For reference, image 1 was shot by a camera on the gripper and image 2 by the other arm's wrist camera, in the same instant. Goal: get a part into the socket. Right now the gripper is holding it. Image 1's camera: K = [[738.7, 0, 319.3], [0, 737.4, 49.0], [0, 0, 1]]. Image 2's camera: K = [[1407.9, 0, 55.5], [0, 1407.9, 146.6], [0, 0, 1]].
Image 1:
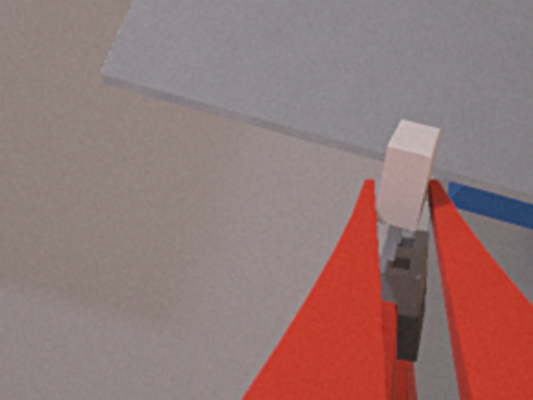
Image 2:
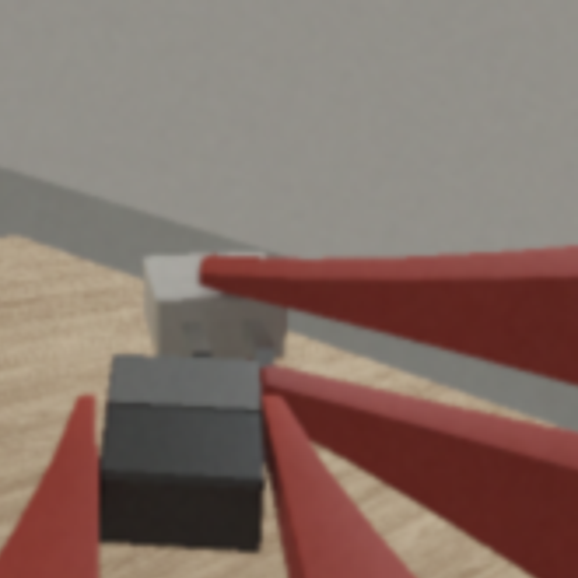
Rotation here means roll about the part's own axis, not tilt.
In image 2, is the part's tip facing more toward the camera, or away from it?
Toward
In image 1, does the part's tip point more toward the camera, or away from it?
Away
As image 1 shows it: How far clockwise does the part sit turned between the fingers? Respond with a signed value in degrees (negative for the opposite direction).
+13
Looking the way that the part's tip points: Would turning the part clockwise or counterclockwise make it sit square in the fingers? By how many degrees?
Counterclockwise, 13°
